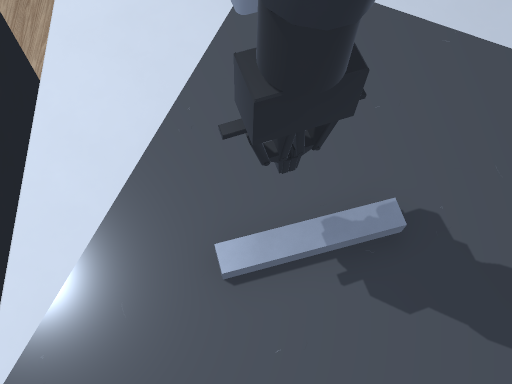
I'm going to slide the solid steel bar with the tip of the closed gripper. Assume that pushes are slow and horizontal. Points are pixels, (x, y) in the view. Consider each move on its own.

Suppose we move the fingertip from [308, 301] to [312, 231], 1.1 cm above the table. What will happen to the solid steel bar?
It slides along with almost no turn.

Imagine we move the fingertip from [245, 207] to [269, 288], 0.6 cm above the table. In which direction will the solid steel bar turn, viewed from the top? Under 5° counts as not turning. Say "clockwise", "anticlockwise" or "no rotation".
anticlockwise

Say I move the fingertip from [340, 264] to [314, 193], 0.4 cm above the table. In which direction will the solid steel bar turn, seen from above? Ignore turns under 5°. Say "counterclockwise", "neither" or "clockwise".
counterclockwise

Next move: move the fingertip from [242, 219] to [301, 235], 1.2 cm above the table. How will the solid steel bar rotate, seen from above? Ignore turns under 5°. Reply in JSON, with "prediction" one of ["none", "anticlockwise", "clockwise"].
{"prediction": "anticlockwise"}

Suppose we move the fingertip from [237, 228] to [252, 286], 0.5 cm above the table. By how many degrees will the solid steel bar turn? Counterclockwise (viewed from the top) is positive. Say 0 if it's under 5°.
27

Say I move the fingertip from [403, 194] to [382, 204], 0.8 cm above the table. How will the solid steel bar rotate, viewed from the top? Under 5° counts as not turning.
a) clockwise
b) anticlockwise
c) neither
c

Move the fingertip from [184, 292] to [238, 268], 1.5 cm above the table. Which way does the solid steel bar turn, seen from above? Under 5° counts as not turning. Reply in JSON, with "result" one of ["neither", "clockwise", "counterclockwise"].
{"result": "neither"}

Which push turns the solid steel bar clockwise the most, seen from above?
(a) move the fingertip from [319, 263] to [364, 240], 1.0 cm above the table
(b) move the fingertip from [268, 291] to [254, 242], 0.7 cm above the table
(b)
